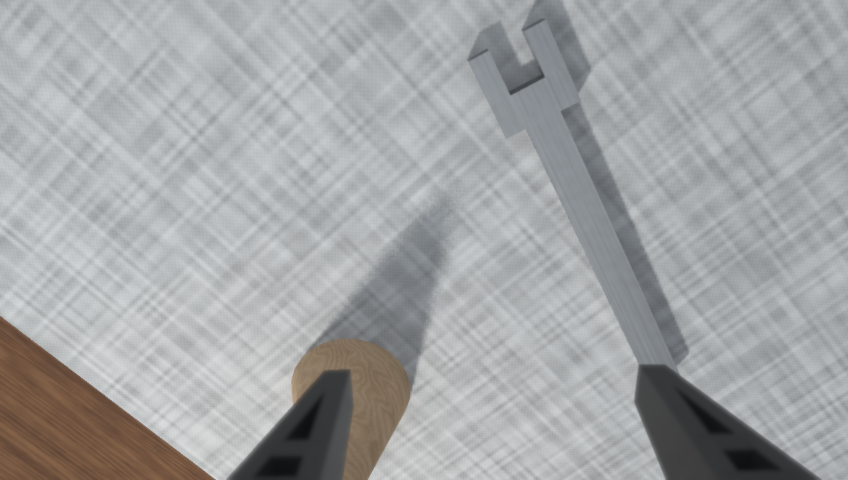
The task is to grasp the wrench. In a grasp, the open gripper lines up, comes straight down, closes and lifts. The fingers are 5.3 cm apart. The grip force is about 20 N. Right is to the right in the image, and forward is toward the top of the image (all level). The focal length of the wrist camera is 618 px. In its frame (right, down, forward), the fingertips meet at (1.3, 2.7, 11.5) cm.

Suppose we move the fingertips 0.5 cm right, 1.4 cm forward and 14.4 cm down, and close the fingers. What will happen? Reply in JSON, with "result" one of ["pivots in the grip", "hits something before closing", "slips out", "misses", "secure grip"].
{"result": "hits something before closing"}
